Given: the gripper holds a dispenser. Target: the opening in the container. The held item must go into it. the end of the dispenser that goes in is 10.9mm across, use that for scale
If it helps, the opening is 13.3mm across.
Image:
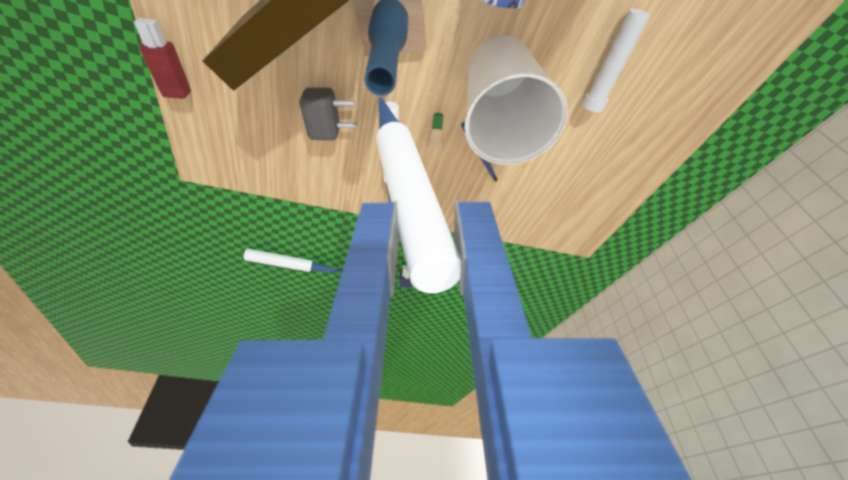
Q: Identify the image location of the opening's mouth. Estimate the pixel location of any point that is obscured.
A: [380, 80]
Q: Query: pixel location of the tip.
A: [380, 99]
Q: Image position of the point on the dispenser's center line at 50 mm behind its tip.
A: [397, 151]
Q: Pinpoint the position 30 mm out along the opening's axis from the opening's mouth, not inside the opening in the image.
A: [375, 112]
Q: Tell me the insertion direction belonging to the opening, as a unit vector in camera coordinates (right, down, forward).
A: [0.00, -0.76, 0.66]
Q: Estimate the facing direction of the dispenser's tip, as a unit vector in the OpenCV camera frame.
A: [-0.21, -0.66, 0.72]
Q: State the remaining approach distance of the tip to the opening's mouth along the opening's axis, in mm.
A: 18 mm
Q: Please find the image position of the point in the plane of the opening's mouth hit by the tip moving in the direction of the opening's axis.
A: [383, 81]
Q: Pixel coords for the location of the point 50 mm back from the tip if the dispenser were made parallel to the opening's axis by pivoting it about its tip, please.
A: [370, 165]
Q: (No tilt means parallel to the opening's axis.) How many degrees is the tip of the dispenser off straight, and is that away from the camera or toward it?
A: 8.9°, away from the camera
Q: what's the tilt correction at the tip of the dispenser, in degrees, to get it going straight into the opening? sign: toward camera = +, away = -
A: +8.9°
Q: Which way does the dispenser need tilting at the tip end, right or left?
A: Right
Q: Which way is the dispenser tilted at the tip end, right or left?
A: Left
